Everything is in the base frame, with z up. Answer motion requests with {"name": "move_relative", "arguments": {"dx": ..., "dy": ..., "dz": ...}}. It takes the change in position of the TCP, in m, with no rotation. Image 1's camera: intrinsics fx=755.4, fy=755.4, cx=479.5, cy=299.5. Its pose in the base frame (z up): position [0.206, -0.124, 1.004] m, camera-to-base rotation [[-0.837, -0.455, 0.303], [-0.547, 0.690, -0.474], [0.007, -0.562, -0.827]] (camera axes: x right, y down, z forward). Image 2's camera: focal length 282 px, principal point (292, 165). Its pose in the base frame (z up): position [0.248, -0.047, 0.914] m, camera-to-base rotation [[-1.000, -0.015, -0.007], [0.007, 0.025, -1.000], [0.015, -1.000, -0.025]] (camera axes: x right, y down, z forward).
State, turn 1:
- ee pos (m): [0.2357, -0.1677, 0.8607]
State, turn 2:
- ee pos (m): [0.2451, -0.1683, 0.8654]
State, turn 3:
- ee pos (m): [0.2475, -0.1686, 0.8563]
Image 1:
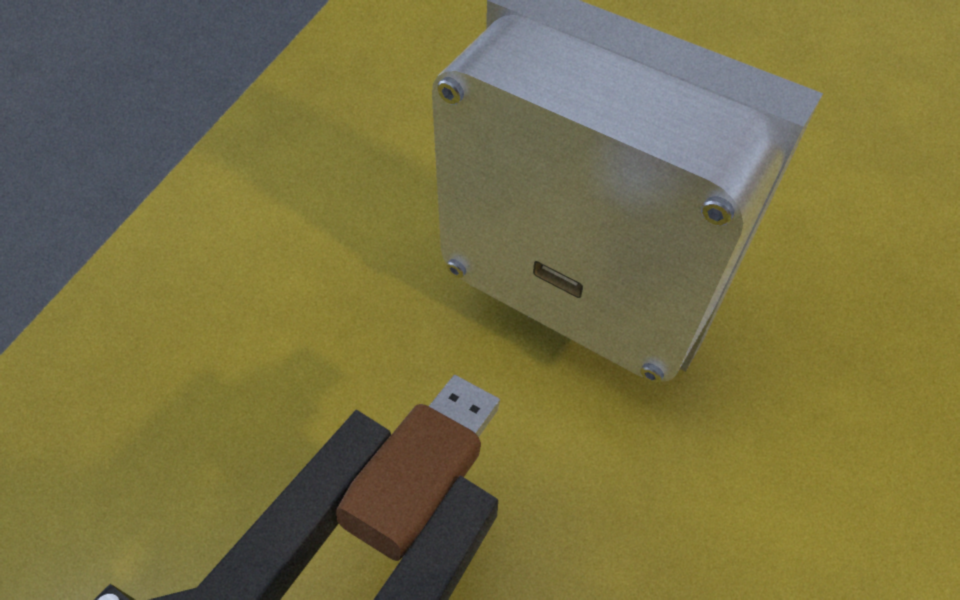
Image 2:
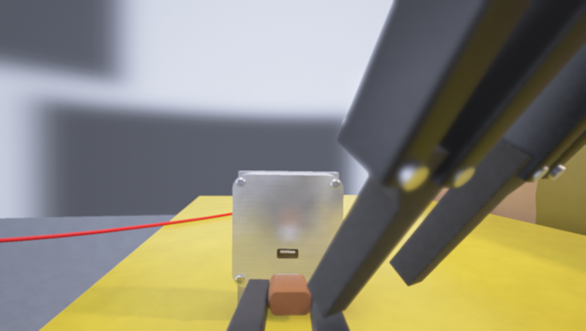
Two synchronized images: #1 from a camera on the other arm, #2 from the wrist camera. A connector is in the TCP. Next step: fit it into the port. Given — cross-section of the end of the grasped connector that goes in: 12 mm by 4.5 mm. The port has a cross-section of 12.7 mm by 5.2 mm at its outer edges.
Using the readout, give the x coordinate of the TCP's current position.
0.2475
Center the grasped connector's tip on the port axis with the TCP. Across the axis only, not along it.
{"name": "move_relative", "arguments": {"dx": 0.0002, "dy": 0.0000, "dz": 0.0003}}
